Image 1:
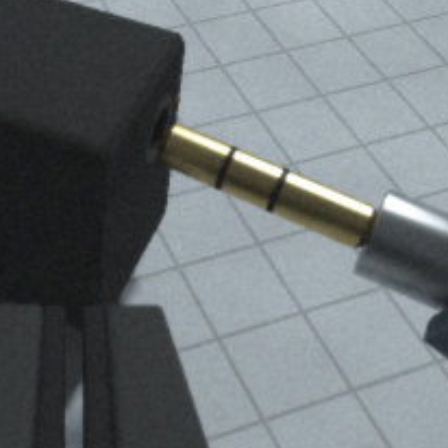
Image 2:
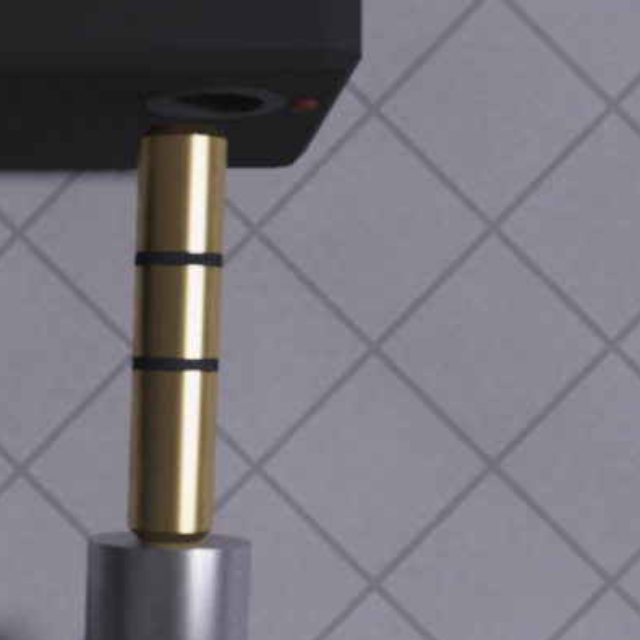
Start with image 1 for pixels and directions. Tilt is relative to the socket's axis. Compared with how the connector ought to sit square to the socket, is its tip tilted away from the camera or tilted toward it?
Toward it
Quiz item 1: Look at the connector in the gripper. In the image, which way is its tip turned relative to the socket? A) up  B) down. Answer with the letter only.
A
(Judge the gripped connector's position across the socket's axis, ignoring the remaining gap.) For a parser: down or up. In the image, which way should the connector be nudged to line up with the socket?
up
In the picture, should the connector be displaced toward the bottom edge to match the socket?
No
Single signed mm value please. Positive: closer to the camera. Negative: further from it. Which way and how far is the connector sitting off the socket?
2
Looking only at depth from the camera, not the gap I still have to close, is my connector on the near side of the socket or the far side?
It's on the near side.
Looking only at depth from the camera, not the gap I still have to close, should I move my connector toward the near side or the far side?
Toward the far side.
